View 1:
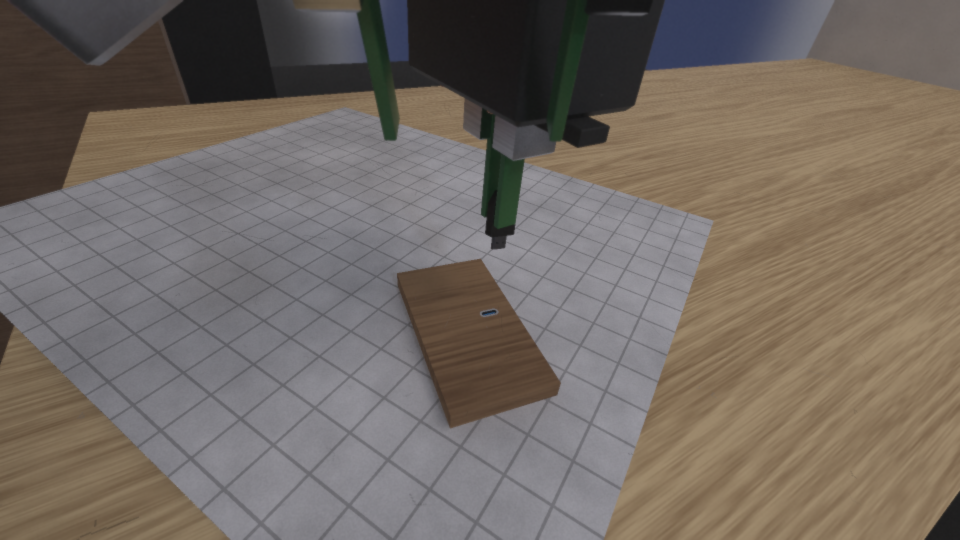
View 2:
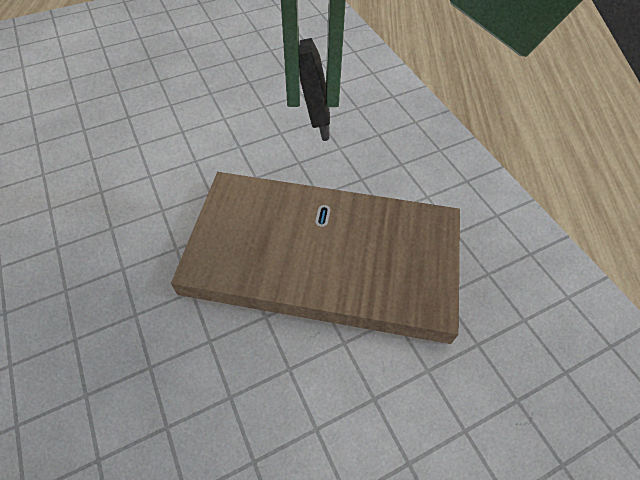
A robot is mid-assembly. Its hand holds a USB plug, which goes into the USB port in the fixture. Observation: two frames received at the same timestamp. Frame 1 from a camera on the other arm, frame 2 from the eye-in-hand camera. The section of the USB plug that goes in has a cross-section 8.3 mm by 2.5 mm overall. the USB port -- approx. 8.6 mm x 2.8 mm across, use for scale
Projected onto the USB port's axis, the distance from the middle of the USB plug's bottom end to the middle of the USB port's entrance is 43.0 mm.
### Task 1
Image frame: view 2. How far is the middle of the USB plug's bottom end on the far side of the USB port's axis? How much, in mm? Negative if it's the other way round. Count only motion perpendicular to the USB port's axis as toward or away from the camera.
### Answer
1
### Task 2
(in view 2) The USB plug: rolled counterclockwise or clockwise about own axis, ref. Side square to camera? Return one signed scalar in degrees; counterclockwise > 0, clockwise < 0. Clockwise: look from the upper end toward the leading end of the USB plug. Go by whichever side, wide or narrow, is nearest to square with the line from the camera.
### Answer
-7
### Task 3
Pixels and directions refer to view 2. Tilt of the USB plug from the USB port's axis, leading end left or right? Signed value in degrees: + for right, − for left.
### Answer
13
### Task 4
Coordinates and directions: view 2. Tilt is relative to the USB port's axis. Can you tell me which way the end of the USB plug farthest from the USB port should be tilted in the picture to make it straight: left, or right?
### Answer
Right
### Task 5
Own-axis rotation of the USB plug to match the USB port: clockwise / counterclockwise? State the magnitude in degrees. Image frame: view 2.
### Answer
Clockwise, 11°
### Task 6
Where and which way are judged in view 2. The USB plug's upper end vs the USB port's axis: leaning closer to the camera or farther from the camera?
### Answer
Farther
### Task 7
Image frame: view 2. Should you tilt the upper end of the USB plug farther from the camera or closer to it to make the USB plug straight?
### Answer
closer
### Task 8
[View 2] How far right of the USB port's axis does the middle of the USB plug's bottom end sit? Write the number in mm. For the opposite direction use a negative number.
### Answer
0
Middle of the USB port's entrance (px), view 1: (489, 312)
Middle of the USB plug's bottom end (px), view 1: (497, 248)
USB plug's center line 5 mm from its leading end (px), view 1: (499, 238)
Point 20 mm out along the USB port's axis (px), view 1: (492, 284)
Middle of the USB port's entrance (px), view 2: (323, 215)
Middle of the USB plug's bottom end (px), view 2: (325, 133)
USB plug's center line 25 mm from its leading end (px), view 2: (308, 58)
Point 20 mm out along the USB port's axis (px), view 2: (324, 183)
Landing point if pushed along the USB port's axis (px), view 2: (323, 214)
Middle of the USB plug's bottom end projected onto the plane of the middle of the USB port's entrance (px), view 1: (490, 312)
